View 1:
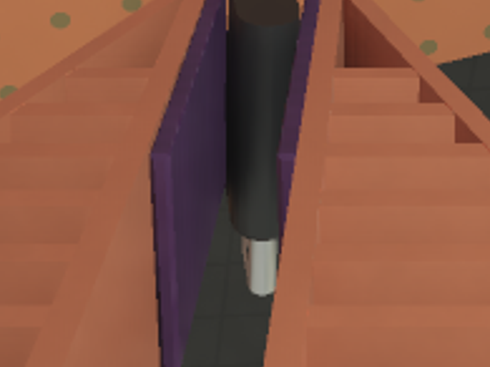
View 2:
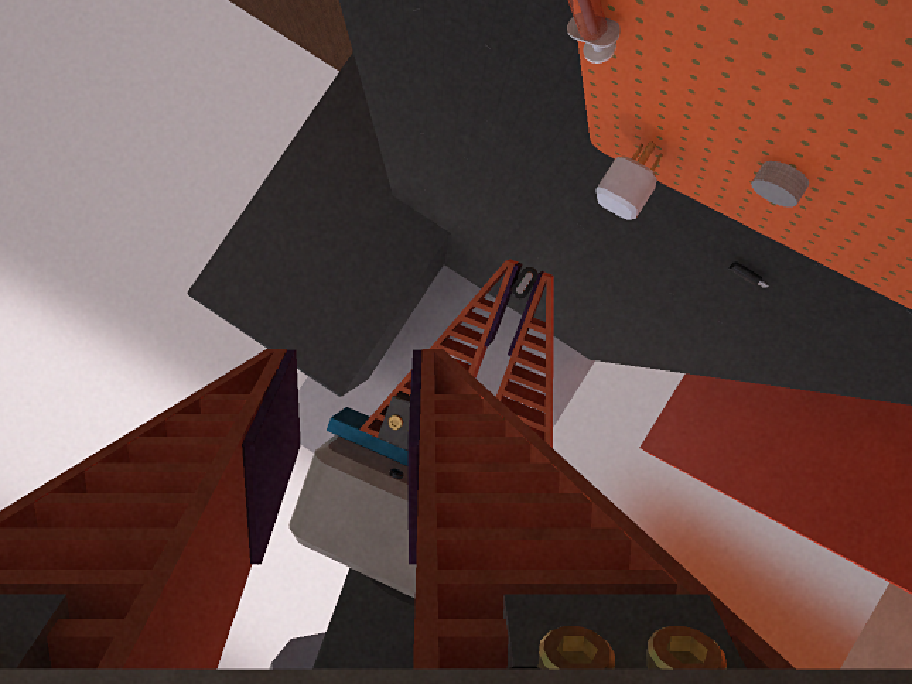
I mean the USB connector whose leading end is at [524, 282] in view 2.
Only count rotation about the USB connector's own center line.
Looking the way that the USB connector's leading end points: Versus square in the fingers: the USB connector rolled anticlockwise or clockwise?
anticlockwise
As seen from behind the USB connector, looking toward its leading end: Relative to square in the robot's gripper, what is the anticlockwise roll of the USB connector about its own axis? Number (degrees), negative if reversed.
12
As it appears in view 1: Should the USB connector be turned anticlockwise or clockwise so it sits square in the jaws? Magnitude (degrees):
clockwise, 12°
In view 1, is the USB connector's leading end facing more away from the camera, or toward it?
away
